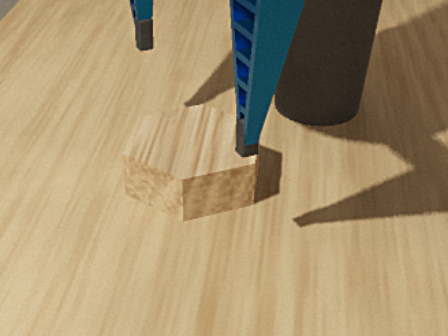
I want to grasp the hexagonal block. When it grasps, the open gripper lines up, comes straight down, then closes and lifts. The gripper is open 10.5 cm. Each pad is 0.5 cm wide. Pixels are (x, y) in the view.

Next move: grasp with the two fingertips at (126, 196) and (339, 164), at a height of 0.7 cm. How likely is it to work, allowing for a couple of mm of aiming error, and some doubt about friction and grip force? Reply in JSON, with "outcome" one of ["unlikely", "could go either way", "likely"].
{"outcome": "could go either way"}
